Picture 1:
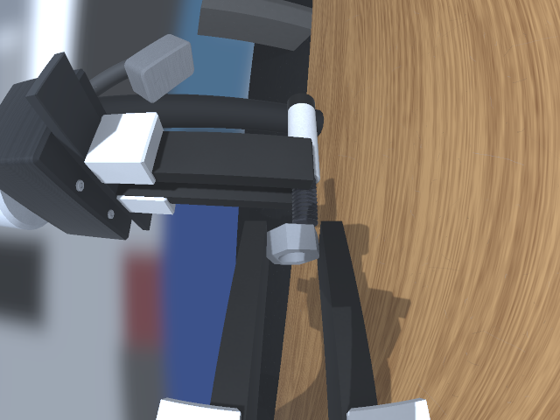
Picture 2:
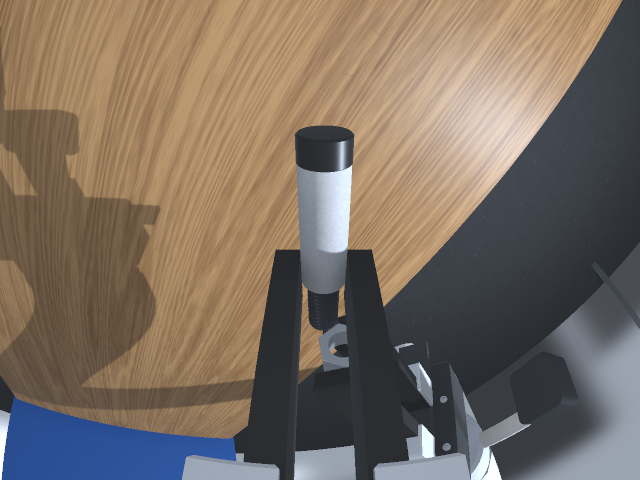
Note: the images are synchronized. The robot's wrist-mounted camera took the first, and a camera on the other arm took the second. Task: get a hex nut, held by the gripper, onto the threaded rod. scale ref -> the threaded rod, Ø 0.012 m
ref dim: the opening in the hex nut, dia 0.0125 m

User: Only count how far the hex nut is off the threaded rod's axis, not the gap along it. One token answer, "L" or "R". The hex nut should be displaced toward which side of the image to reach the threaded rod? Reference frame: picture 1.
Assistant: R

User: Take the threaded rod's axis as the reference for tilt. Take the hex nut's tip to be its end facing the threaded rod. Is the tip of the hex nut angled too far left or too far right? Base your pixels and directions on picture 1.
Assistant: Too far left

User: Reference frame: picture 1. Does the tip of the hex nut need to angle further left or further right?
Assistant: Further right

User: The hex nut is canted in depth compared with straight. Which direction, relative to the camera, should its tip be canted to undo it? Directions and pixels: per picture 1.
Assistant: Toward the camera

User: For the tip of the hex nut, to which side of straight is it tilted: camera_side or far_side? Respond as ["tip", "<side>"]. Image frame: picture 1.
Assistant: ["tip", "far_side"]

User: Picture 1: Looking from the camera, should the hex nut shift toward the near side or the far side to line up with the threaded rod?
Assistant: Far side
